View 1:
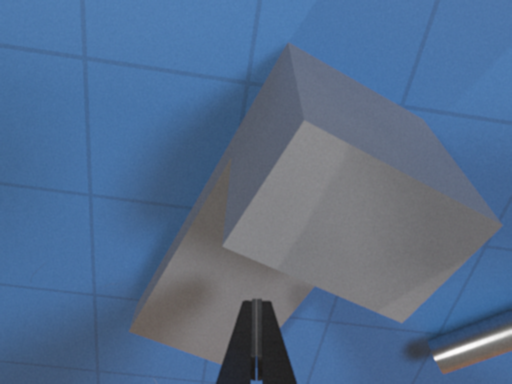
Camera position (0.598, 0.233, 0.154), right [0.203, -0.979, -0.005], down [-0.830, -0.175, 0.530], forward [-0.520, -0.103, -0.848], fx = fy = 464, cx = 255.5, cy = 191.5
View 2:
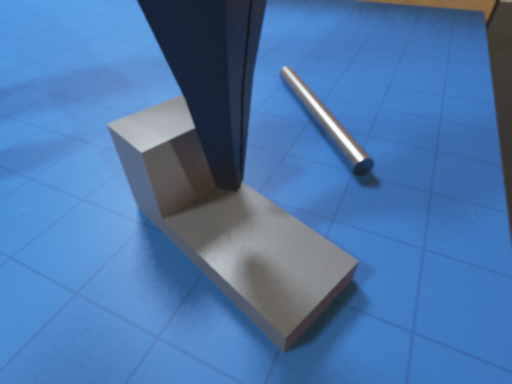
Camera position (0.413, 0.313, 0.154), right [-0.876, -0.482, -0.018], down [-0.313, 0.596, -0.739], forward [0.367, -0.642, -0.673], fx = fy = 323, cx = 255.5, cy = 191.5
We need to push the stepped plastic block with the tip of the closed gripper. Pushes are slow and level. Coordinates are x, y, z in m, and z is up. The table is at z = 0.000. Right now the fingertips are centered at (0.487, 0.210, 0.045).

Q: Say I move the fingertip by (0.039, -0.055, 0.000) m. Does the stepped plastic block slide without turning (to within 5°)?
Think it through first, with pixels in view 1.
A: The push goes from (256, 310) to (467, 245).
In view 1, it goes mostly right.
The center of mass is at (292, 216). Projected to the push's height, it's at (297, 259).
The push's line passes below the center of mass.
Pushing right, below the center of mass, turns it counterclockwise.
Answer: No.

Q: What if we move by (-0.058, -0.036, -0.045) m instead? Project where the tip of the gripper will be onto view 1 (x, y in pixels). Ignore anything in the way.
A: (305, 336)

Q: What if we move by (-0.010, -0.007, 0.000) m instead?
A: (271, 333)

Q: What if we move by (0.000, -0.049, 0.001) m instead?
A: (399, 334)
